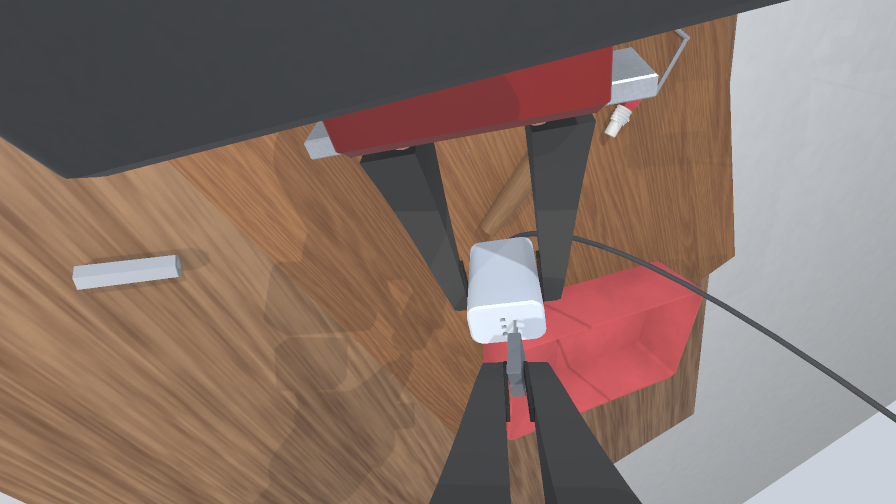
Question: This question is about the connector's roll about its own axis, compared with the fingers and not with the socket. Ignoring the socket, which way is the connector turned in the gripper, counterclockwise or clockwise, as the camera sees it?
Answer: It's turned counterclockwise in the gripper.
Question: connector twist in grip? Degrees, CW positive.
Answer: -7.9°
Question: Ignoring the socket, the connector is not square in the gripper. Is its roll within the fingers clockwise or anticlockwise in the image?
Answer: Anticlockwise
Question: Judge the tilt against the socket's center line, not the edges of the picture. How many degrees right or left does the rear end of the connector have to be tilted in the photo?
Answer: 3.6° right.
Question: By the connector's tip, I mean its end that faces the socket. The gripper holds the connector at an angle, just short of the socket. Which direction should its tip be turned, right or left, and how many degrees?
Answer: Left, 3.6 degrees
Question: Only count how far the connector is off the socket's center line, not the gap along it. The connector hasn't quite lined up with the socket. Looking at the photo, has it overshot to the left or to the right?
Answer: It has overshot to the right.
